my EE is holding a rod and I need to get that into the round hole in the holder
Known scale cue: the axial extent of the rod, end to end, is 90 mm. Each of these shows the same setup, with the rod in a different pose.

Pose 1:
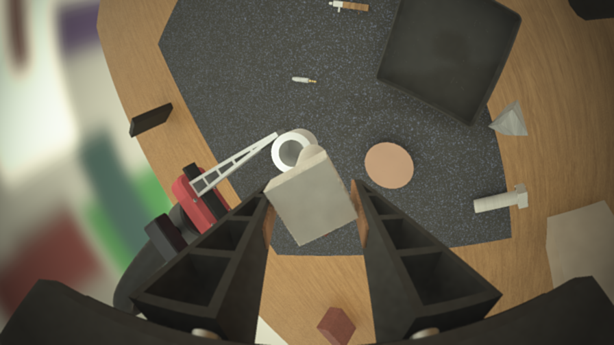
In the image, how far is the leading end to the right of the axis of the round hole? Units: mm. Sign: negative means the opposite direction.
+17.5
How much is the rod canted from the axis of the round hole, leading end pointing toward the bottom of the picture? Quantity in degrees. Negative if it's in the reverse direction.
+1
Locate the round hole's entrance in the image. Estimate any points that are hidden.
(291, 153)
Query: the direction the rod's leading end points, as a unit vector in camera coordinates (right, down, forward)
[0.03, -0.25, 0.97]

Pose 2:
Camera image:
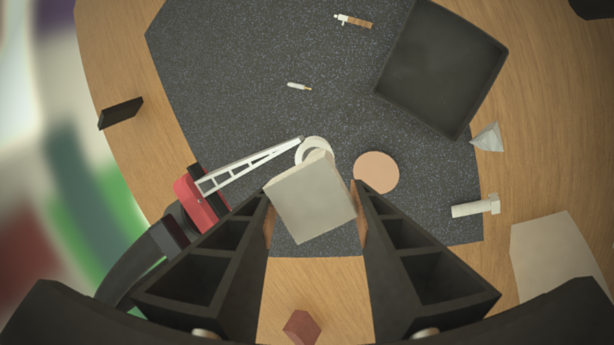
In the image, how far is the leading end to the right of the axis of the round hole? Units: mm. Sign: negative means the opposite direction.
+4.2
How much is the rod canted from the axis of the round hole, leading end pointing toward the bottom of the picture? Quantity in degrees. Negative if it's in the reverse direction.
+2
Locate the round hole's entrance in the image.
(314, 159)
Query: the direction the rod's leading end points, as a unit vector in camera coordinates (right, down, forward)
[0.10, -0.21, 0.97]
